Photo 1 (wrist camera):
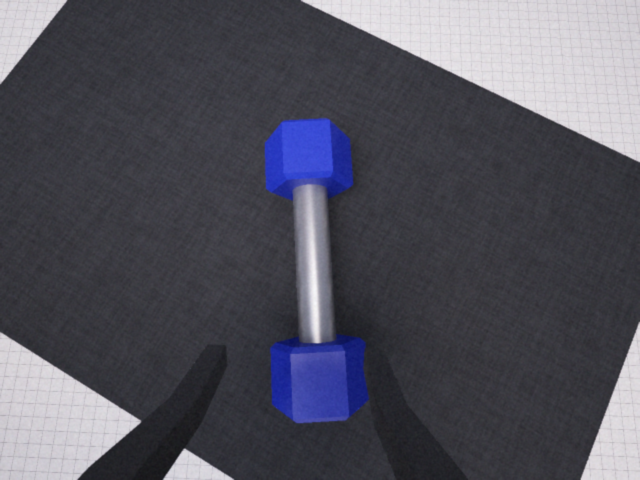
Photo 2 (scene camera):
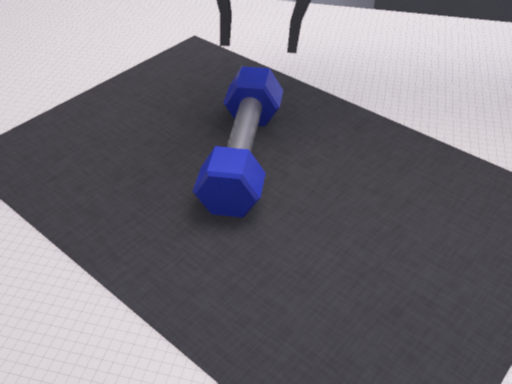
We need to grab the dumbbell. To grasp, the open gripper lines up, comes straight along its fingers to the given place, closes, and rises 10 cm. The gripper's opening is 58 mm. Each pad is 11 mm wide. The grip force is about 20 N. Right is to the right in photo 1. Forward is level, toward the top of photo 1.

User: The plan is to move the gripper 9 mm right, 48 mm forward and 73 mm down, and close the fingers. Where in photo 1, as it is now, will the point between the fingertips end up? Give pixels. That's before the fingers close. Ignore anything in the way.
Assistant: [317, 261]

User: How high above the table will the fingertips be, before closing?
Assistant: 23 mm

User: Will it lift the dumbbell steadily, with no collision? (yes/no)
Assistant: yes
